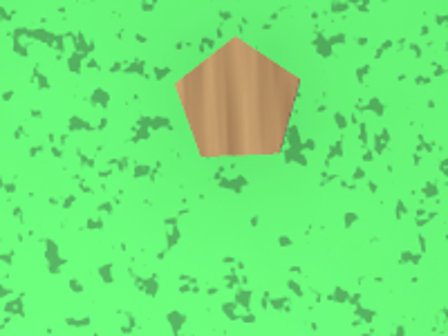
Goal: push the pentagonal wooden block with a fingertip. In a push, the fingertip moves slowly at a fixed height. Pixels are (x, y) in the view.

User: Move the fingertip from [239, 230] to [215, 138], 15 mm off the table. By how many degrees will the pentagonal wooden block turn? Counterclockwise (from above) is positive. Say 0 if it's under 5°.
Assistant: -30
